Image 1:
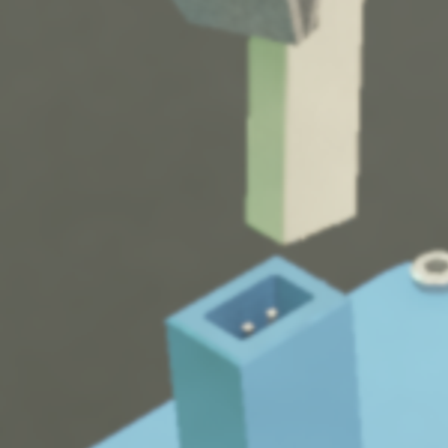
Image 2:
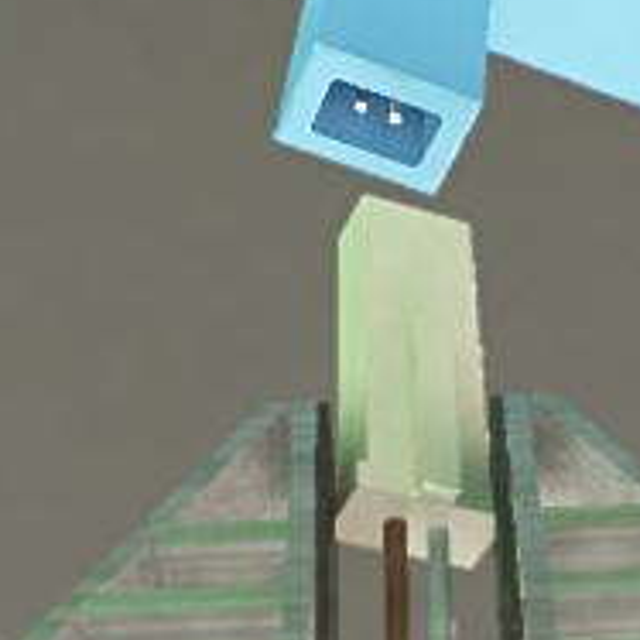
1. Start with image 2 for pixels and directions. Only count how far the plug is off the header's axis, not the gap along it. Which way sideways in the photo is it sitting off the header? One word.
right

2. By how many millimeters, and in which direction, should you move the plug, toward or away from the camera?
3.2 mm toward the camera

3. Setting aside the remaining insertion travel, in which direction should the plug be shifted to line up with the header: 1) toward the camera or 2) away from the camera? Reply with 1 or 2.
1

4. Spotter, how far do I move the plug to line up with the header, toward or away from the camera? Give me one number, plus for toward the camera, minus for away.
+3.2 mm

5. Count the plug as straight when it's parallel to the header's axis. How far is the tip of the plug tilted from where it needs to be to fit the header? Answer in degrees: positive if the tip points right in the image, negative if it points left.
-7°

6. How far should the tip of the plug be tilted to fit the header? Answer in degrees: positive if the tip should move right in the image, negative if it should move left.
+7°

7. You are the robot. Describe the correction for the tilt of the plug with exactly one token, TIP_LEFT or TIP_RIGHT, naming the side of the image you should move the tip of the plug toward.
TIP_RIGHT

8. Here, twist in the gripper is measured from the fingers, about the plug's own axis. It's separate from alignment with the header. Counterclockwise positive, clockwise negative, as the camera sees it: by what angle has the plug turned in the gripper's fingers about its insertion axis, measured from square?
-24°

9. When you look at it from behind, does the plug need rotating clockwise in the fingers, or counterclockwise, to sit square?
counterclockwise

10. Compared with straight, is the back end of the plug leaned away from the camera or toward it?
Away from the camera

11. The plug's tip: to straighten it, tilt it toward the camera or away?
Away, by 2°.
